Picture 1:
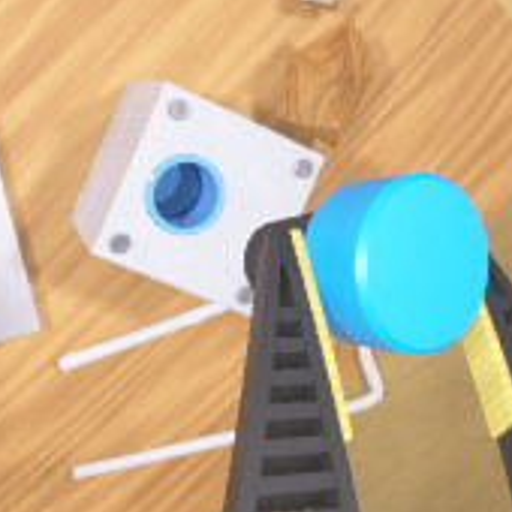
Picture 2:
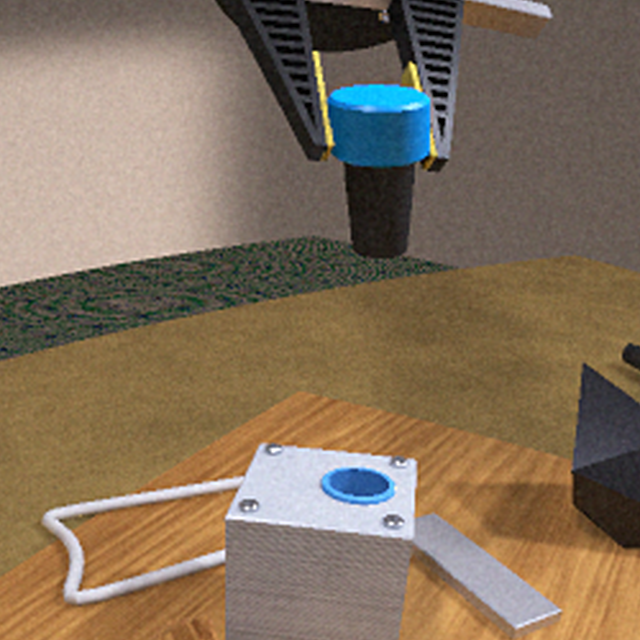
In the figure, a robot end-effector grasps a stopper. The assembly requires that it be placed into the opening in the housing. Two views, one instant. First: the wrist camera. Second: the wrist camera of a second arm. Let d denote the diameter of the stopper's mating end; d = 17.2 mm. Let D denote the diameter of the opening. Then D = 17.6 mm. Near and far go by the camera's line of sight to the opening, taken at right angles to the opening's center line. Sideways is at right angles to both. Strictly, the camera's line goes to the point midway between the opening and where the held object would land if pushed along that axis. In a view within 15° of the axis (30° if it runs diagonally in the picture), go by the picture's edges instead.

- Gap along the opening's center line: 0.0675 m
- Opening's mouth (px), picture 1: [186, 195]
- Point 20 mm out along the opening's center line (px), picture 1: [208, 209]
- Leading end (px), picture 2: [379, 247]
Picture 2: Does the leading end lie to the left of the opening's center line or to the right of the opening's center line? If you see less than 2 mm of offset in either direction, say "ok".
ok
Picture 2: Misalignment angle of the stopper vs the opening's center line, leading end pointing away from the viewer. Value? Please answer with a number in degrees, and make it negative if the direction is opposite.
14.9
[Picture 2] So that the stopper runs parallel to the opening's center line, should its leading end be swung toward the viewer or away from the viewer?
Toward
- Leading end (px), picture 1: [278, 261]
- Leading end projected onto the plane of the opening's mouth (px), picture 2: [362, 481]
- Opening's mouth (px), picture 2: [358, 482]
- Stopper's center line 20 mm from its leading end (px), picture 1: [343, 262]
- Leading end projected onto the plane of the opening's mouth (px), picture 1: [181, 198]
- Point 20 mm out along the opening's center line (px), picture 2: [364, 417]
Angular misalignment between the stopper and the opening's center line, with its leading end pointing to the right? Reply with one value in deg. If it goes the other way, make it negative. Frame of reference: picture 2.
3.1
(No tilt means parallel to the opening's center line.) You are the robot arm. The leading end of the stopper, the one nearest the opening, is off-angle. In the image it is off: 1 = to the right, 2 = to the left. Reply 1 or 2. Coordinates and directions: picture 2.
1
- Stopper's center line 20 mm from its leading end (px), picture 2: [379, 175]
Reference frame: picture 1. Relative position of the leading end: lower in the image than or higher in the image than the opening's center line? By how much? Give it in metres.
0.0012 m lower
